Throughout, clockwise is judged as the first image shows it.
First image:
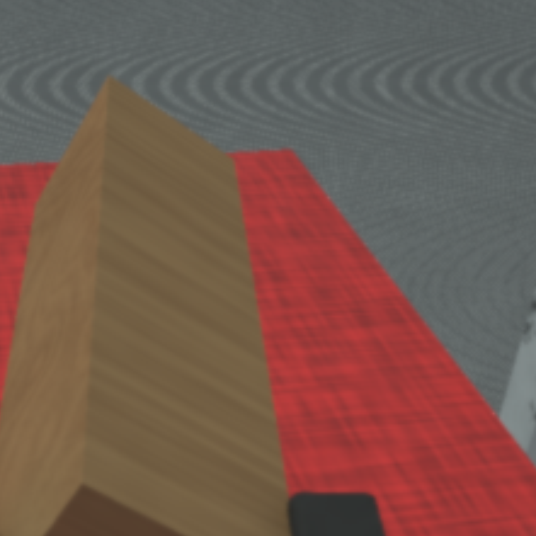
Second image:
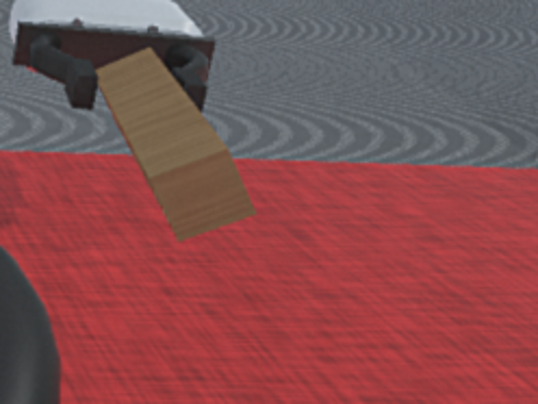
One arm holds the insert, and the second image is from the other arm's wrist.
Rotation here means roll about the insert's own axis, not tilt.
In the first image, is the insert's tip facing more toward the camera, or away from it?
away

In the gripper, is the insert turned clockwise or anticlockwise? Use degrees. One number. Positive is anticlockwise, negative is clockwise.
-31.3

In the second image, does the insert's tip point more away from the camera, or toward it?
toward
